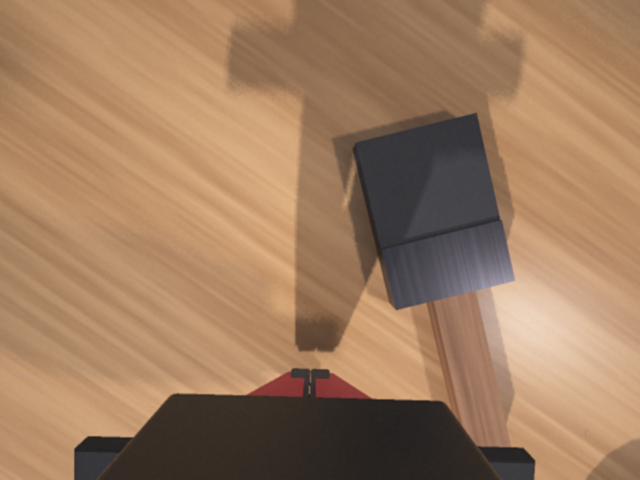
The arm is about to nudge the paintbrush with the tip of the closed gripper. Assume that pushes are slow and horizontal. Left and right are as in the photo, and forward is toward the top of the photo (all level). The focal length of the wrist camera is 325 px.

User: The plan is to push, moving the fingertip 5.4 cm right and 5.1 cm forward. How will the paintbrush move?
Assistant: It slides, and turns clockwise by about 15° (seen from above).

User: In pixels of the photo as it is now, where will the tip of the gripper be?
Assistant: [435, 262]
